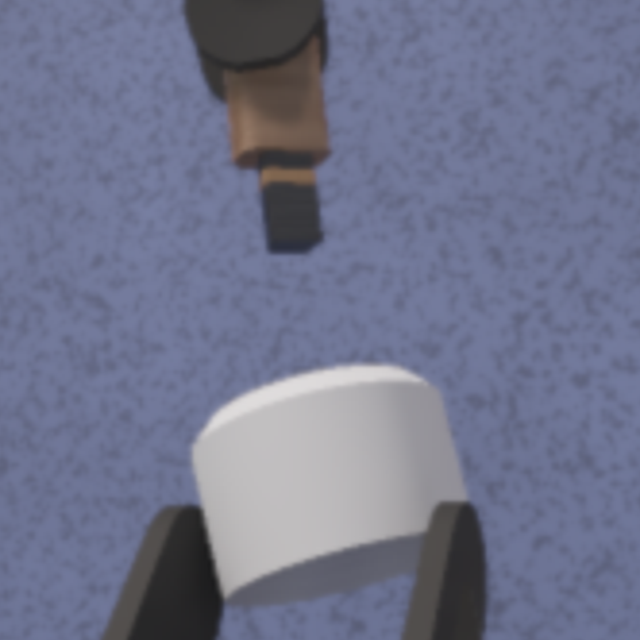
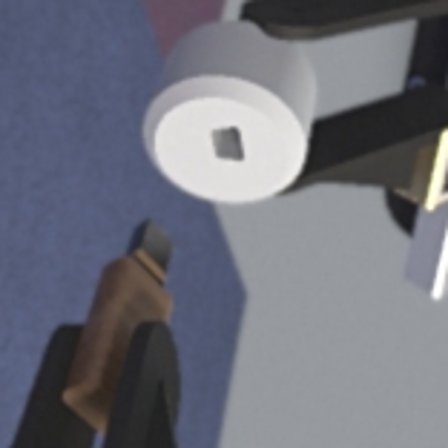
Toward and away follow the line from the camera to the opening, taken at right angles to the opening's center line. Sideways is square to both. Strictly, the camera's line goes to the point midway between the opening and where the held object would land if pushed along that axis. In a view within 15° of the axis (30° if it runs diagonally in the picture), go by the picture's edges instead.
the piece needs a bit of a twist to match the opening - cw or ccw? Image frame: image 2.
cw
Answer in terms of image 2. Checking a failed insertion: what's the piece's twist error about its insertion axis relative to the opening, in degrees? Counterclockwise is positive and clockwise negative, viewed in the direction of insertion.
29°
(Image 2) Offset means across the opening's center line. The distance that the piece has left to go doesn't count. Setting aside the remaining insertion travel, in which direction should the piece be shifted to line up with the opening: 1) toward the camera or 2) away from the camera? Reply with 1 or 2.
1
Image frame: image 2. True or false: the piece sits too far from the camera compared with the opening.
True
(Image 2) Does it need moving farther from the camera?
No.
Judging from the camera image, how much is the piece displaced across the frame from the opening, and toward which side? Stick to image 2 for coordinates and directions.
6.5 mm toward the left
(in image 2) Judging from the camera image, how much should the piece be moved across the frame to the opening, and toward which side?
6.5 mm toward the right
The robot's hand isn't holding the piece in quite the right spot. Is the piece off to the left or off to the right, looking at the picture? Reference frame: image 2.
It's off to the left.
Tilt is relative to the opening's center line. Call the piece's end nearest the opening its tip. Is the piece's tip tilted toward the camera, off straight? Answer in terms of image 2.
No.
